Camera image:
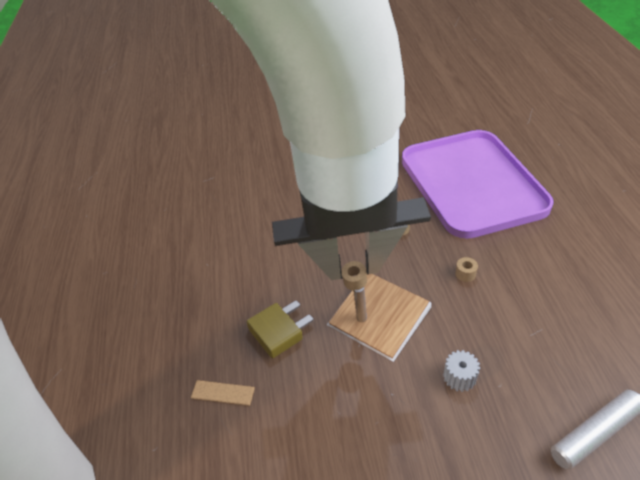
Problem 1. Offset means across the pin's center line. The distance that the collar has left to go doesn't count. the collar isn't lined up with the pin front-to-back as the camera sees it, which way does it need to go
back, away from the camera
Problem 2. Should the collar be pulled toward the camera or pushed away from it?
pushed
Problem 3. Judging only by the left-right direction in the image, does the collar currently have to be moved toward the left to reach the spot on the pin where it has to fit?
No
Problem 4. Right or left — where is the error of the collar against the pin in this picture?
Left
